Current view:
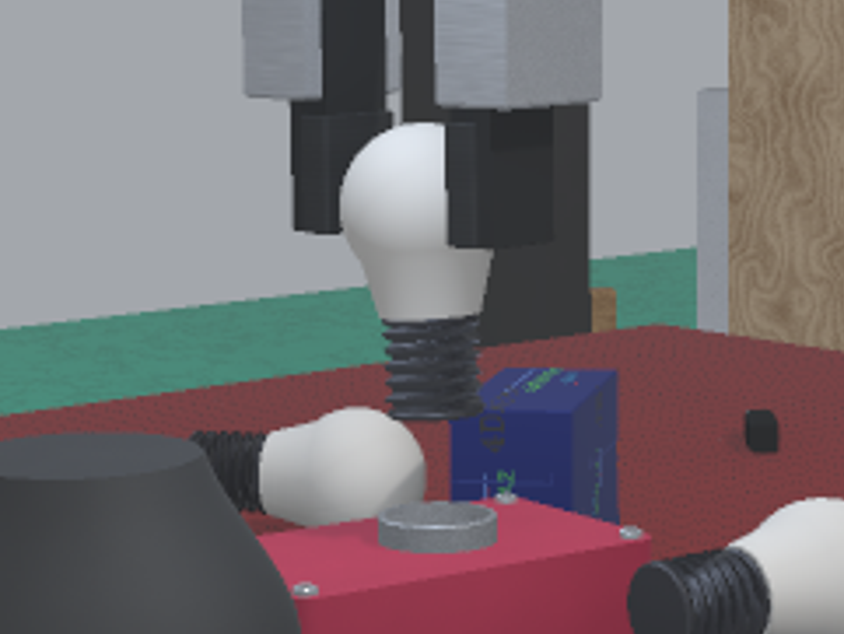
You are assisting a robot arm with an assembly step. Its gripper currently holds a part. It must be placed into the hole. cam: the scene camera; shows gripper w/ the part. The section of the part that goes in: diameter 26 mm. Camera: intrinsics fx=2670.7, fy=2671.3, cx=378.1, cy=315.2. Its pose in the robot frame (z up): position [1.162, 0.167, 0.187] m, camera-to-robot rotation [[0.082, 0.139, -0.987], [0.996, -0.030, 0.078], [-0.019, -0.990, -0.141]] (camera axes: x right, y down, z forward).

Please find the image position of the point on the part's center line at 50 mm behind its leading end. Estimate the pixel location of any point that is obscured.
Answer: x=424, y=220
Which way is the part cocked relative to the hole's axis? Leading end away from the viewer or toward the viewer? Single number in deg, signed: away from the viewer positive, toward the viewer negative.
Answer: -2
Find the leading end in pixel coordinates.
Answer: x=436, y=415
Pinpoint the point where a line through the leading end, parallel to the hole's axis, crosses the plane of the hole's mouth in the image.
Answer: x=437, y=513
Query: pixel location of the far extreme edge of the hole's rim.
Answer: x=437, y=502
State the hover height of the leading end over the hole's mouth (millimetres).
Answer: 26 mm
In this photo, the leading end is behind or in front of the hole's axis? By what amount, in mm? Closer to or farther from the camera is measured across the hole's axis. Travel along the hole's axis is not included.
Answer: Hard to tell from this view: somewhere between 10 mm in front and 8 mm behind. A closer look or another angle would help.
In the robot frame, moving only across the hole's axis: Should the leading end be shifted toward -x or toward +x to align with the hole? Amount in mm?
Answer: Hard to tell from this view: somewhere between 11 mm -x and 5 mm +x. A closer look or another angle would help.
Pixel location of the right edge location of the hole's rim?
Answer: x=489, y=513
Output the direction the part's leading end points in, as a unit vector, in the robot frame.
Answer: [0.05, 0.04, -1.00]
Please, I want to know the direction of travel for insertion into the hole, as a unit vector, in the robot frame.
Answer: [0.00, 0.00, -1.00]
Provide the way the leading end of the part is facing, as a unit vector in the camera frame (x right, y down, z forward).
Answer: [0.06, 0.99, 0.10]
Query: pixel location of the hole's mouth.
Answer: x=437, y=514
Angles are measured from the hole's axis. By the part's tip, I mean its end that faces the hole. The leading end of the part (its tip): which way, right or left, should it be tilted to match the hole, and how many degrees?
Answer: Left, 3°
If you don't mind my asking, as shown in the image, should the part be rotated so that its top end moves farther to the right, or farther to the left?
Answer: Its top end should move 3° farther to the right.
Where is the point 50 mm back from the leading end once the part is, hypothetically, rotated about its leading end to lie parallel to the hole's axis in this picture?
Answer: x=433, y=220
